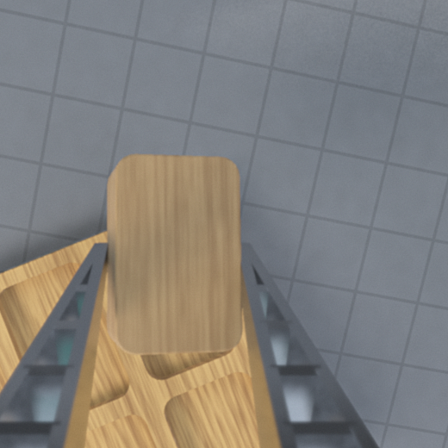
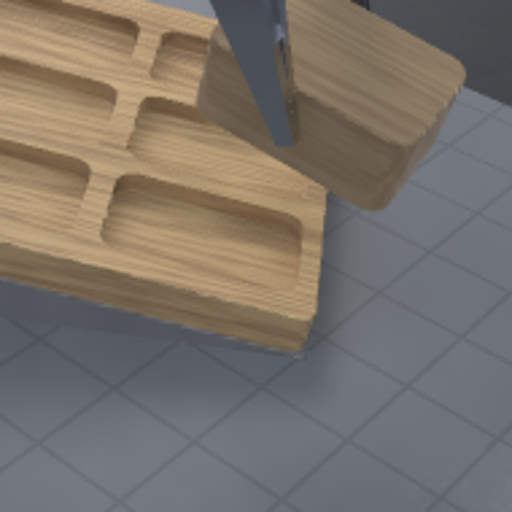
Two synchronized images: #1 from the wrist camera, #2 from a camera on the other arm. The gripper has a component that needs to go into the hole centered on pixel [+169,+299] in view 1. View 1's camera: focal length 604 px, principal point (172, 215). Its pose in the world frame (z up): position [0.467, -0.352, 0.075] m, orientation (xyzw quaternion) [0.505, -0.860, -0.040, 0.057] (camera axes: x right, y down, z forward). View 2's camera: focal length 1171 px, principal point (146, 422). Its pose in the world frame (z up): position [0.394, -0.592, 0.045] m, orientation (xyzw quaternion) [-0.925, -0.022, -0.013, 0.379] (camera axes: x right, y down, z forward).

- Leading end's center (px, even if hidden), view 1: (164, 254)
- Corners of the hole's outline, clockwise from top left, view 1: (98, 250), (186, 215), (240, 349), (152, 385)
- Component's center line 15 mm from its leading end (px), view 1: (174, 253)
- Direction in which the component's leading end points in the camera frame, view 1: [-0.20, 0.09, 0.97]
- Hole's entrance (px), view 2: (204, 230)
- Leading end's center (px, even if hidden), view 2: (314, 122)
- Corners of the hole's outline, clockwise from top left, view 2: (119, 169), (305, 217), (296, 296), (96, 244)
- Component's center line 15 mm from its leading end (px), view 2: (332, 75)
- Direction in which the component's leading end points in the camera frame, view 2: [-0.14, 0.51, 0.85]
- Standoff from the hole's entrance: 42.7 mm
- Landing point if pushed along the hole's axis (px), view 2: (267, 259)
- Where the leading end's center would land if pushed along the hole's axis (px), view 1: (165, 249)
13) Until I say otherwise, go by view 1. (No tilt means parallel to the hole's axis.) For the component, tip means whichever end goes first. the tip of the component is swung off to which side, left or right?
left
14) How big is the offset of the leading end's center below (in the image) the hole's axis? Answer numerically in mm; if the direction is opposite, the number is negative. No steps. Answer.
-18.6
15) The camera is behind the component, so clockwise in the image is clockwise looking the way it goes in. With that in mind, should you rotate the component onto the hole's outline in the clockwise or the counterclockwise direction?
Rotate it in the counterclockwise direction.
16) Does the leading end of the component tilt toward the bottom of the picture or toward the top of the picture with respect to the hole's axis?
Down
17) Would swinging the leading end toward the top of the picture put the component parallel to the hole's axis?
Yes
